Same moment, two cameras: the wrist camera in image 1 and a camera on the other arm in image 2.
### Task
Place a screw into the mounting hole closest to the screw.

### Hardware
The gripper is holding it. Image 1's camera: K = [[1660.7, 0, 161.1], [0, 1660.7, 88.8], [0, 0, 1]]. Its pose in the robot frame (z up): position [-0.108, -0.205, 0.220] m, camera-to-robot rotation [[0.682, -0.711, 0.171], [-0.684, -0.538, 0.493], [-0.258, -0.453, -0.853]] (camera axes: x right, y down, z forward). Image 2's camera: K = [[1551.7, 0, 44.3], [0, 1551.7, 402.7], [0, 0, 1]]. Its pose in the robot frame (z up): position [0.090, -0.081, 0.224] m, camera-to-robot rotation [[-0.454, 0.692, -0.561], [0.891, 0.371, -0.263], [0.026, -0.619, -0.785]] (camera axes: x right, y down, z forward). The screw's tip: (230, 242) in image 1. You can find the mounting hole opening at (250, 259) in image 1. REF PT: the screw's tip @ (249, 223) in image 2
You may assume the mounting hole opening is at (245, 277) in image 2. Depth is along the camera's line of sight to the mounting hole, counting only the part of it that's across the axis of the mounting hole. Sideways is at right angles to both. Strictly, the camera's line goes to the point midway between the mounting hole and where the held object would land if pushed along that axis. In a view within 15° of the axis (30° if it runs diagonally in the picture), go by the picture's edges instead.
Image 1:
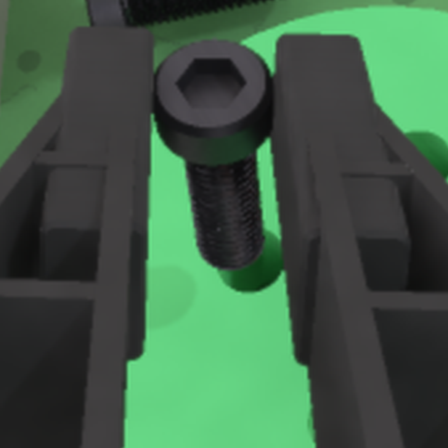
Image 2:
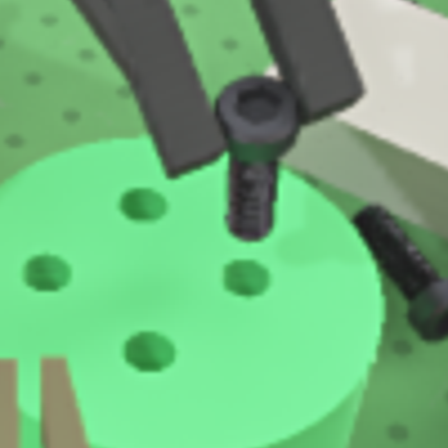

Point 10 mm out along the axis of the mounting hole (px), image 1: (232, 227)
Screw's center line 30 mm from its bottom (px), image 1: (211, 84)
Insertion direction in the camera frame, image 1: [0.26, 0.45, 0.85]
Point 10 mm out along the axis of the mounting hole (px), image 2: (253, 234)
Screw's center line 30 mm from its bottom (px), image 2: (257, 106)
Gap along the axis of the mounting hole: 10.5 mm
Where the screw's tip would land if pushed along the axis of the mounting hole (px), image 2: (241, 268)
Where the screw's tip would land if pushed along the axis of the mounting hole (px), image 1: (250, 276)

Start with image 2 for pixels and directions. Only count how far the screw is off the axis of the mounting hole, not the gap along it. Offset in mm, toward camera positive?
-1.8 mm

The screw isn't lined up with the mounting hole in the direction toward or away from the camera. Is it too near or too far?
Too far

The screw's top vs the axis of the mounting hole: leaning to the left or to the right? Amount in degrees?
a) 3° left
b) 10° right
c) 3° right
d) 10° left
a

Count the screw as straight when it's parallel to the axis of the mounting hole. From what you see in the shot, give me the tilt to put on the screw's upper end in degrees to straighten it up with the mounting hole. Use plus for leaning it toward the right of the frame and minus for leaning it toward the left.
3°

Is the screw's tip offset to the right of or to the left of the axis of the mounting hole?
Left

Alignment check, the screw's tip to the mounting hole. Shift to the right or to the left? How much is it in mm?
Right, 1.0 mm

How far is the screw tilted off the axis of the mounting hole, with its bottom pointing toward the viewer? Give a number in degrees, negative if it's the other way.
-12

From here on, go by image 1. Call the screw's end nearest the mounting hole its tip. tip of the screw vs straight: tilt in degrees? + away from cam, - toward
-4°
